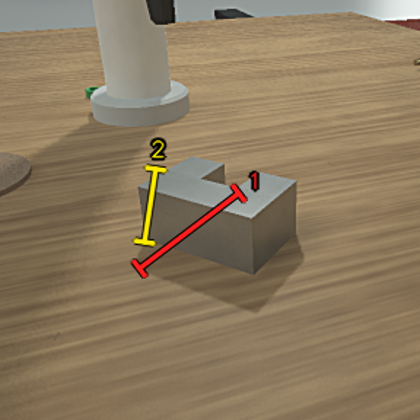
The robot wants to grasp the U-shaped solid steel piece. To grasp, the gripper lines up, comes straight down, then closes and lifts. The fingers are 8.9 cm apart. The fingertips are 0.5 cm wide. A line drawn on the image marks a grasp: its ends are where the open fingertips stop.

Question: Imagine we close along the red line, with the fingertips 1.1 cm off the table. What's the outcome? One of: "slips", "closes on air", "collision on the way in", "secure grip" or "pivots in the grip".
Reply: secure grip
